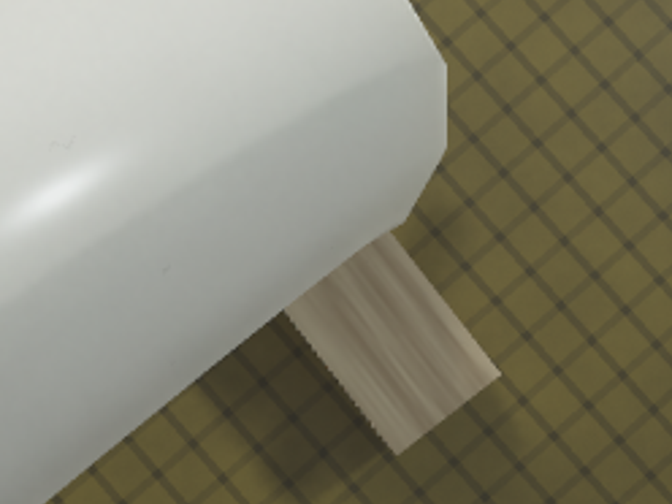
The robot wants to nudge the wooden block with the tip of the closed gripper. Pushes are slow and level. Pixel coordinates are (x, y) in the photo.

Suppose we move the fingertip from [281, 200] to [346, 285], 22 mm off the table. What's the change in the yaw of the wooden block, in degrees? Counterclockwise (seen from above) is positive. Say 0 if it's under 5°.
0
